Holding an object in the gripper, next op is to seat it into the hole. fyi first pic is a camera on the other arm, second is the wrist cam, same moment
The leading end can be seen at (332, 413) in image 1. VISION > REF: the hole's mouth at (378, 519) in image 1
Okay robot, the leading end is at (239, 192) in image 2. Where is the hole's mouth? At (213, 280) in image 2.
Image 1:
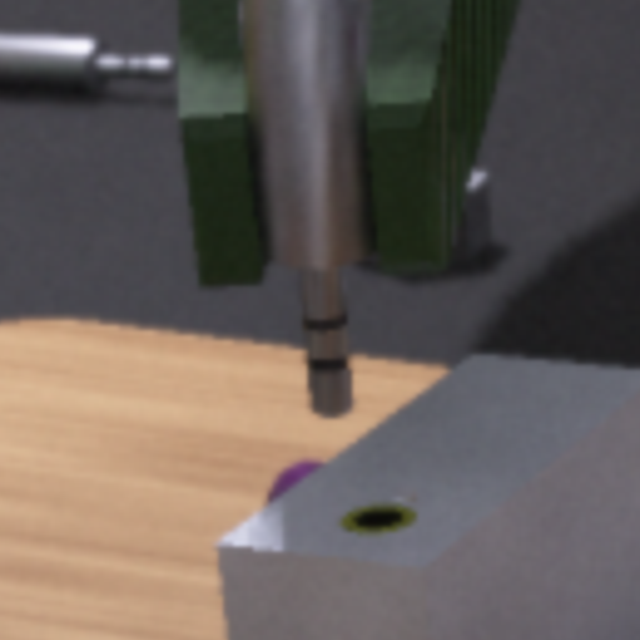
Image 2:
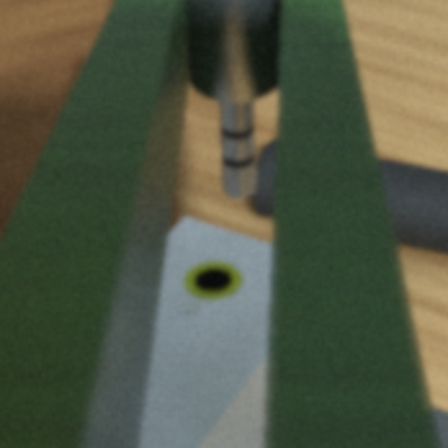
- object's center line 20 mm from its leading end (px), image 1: (313, 178)
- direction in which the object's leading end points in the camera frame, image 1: [0.01, 0.93, 0.37]
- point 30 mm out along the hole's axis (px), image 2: (208, 34)
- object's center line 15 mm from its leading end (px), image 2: (235, 68)
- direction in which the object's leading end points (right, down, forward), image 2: [-0.03, 0.89, 0.45]
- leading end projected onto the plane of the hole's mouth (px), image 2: (239, 270)
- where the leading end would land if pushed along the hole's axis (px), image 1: (344, 529)
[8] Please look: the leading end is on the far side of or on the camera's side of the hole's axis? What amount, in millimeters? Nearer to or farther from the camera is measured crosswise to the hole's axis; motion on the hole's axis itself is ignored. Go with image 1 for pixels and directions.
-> 1.5 mm to the camera's side
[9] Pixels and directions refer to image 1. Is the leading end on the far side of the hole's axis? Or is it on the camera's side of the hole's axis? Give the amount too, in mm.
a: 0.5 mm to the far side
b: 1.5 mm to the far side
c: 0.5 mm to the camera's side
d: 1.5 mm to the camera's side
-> d
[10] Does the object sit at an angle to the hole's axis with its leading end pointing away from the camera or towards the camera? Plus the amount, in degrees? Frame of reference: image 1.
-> 0°
